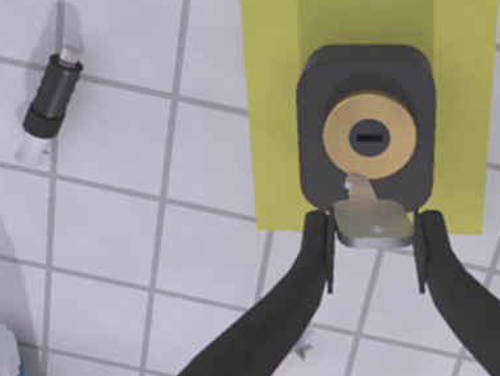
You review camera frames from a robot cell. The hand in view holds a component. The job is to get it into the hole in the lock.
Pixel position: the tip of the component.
(351, 175)

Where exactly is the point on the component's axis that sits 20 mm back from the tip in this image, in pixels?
(364, 205)

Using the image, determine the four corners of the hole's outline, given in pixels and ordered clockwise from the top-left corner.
(356, 134), (382, 134), (382, 142), (356, 141)

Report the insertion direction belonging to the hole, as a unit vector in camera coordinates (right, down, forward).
[0.07, -0.35, 0.93]

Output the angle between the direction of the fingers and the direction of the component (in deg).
11.0

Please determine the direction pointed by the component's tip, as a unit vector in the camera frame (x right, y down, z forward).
[-0.16, -0.33, 0.93]

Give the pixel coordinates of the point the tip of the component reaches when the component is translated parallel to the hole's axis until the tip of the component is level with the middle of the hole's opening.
(354, 151)

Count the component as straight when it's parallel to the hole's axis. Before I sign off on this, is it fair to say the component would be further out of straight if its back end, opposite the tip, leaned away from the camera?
No

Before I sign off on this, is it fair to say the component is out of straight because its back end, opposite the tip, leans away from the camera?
No

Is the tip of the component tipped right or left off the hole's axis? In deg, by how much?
13.6° left

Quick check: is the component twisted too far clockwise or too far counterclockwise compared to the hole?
clockwise

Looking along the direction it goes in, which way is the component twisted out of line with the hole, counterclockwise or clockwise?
It's twisted 5.8° clockwise out of line.

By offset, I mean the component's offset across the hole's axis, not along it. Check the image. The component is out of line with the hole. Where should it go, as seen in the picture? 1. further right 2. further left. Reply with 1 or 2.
1

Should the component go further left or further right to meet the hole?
right

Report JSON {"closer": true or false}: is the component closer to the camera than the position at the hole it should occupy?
{"closer": false}

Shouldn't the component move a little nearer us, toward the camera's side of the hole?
Yes
